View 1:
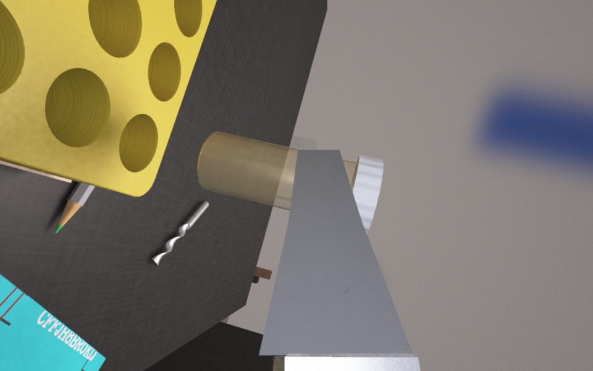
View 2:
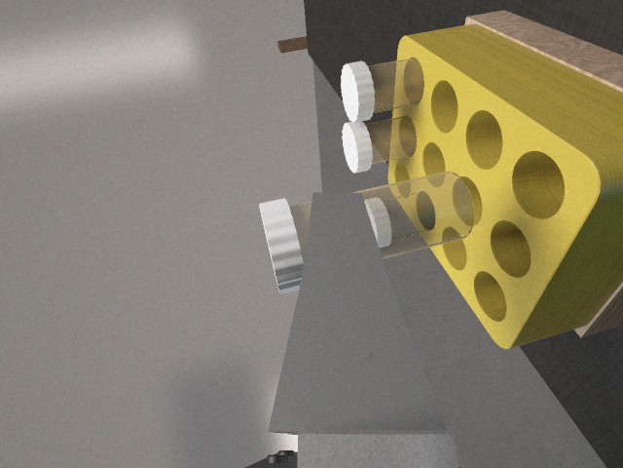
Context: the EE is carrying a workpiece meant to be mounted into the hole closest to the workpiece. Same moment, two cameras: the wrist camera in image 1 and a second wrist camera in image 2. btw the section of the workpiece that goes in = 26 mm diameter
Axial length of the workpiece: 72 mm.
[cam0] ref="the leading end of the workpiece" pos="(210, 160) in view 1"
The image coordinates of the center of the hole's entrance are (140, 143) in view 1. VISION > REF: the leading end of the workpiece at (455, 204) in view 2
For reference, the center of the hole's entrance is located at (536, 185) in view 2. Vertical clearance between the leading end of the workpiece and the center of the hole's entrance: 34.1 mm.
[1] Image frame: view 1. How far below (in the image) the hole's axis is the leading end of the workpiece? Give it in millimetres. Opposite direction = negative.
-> 0
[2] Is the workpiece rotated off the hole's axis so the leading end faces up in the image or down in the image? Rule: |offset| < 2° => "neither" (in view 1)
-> neither
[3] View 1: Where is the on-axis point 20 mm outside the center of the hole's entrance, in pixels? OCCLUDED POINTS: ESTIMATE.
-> (180, 153)
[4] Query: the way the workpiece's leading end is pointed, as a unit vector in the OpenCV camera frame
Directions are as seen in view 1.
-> [-0.97, -0.23, 0.12]
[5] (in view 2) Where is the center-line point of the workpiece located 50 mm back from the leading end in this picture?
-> (328, 234)
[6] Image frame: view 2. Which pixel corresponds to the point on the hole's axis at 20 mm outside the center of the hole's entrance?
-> (489, 196)
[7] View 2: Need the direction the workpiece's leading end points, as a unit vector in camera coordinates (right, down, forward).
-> [0.97, -0.23, 0.12]
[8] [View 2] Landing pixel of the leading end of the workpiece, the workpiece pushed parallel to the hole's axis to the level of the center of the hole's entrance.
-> (536, 185)
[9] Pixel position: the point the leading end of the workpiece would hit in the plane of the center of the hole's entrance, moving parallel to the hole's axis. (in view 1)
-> (140, 143)
